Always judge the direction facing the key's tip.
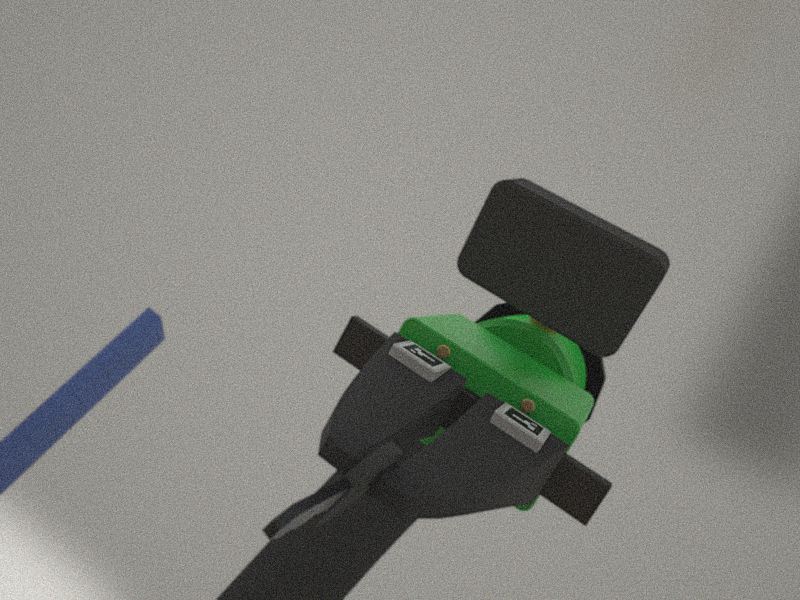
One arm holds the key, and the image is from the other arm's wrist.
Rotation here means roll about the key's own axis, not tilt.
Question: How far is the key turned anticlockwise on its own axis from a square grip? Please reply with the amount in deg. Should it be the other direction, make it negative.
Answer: -15
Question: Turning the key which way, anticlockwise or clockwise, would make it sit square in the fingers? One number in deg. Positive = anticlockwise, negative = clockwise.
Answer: 15
